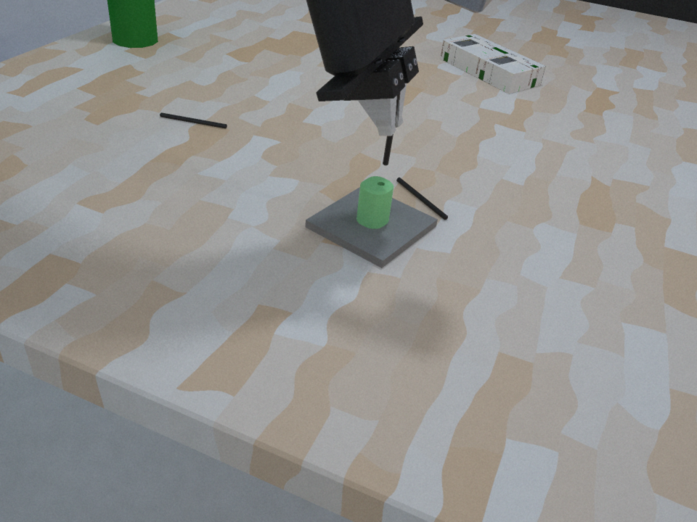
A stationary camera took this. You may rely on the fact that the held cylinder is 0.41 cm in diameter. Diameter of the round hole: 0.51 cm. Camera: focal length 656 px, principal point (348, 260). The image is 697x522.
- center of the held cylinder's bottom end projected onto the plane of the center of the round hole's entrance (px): (382, 183)
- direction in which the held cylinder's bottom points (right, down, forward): [-0.09, 0.72, 0.69]
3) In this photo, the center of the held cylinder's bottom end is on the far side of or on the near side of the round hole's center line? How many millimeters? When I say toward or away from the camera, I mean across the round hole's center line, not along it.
0.0 mm
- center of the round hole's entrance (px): (381, 183)
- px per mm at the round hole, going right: 1.5
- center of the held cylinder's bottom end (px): (385, 164)
